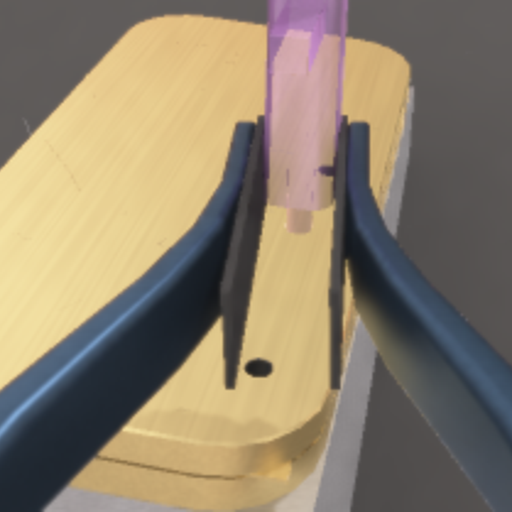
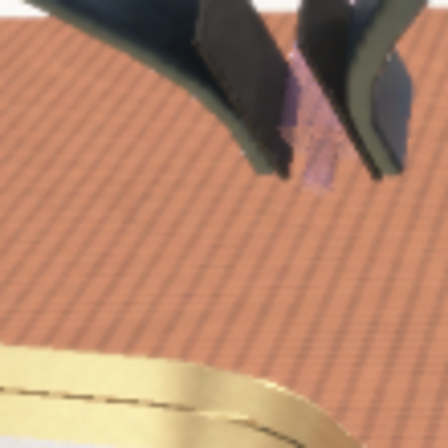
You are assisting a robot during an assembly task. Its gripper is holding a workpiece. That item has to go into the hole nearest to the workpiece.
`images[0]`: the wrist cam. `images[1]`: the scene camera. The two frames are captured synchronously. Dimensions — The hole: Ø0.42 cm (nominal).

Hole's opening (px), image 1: (258, 367)
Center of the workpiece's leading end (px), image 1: (298, 227)
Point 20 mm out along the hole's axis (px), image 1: (268, 255)
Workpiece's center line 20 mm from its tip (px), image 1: (304, 100)
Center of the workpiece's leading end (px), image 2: (316, 190)
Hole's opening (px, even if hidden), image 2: (245, 407)
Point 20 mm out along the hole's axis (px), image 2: (279, 253)
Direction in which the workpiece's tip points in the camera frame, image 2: [-0.18, 0.97, -0.16]
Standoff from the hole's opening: 27.4 mm
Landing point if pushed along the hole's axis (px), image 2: (269, 402)
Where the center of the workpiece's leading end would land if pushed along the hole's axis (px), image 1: (283, 386)

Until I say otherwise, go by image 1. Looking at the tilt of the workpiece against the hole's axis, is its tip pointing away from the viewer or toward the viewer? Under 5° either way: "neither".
neither

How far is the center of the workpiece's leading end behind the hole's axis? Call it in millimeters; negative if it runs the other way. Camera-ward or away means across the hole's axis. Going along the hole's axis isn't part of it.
-3.7

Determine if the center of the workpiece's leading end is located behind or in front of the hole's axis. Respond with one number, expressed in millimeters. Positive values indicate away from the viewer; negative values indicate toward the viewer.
-3.7

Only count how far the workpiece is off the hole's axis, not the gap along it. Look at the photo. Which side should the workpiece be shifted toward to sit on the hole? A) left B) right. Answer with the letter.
A

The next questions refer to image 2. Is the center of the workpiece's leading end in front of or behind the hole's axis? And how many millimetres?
4.7 mm in front

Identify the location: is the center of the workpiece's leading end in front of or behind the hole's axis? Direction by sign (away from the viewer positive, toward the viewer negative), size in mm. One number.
-4.7
